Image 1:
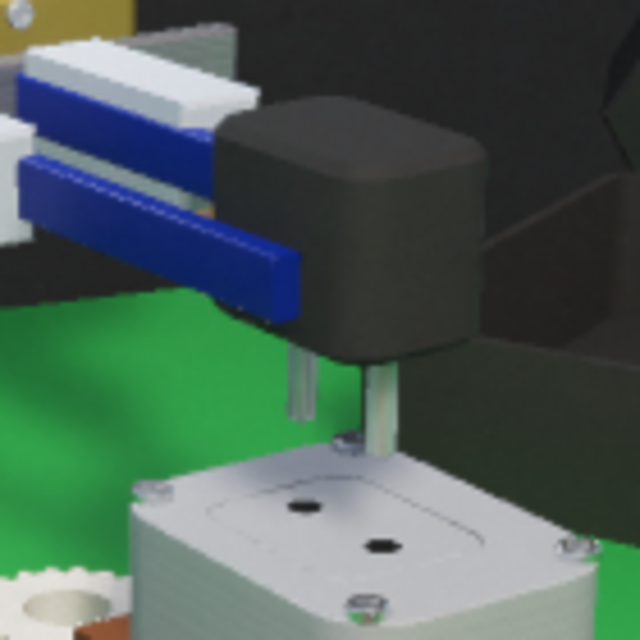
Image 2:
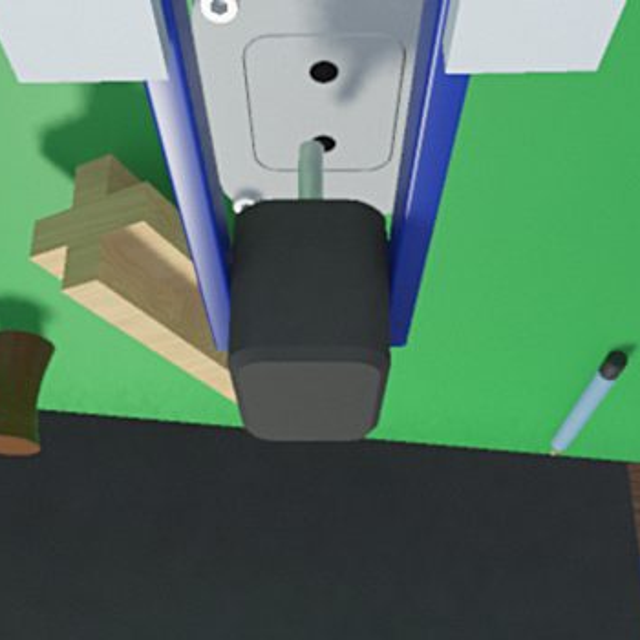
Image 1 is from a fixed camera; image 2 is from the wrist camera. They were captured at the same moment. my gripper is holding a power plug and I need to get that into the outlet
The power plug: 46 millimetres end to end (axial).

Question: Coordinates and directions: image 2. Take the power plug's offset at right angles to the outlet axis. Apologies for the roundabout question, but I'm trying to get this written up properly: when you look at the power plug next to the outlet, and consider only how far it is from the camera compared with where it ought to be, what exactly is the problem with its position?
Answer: It's too far from the camera
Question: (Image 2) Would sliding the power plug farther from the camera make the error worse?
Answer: Yes
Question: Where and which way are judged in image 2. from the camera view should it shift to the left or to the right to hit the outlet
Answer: to the right
